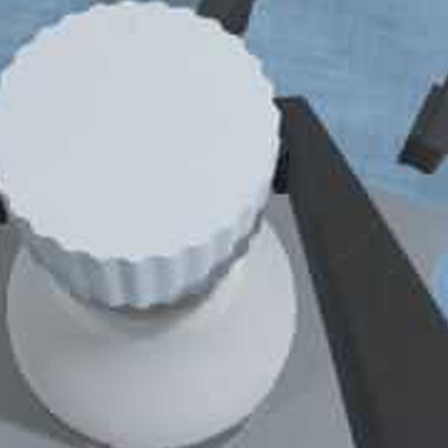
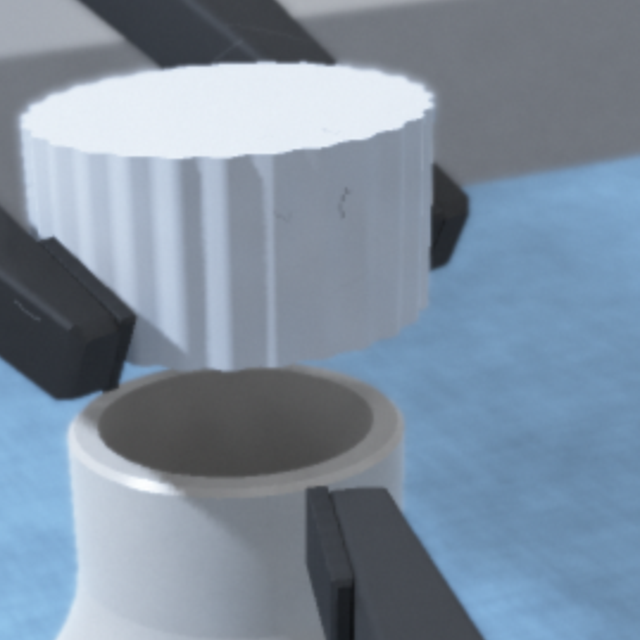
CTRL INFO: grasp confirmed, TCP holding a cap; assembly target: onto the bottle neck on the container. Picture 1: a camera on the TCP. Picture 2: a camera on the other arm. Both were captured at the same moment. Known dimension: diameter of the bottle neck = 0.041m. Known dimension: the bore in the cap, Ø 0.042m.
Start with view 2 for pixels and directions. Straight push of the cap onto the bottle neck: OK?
Yes. It's lined up and straight, so slide it straight on.
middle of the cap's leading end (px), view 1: (137, 182)
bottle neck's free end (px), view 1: (141, 216)
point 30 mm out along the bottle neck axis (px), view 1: (133, 144)
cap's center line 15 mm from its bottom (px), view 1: (133, 144)
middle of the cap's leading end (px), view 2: (230, 299)
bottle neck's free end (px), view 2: (234, 419)
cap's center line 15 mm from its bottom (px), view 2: (226, 173)
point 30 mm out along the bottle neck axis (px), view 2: (227, 176)
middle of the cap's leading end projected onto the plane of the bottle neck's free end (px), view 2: (234, 419)
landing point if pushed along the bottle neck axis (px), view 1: (141, 216)
